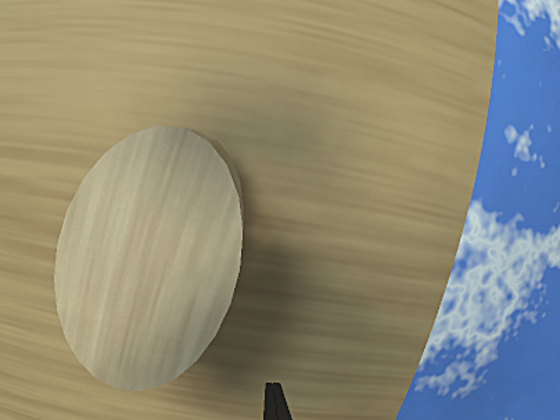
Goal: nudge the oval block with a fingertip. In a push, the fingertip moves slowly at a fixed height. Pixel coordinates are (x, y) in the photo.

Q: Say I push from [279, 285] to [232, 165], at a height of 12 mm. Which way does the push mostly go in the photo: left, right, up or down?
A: up

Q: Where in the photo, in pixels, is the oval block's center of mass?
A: [155, 254]

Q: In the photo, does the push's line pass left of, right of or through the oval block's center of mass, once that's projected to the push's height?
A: Right of it

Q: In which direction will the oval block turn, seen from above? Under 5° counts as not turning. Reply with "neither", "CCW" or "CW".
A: CCW
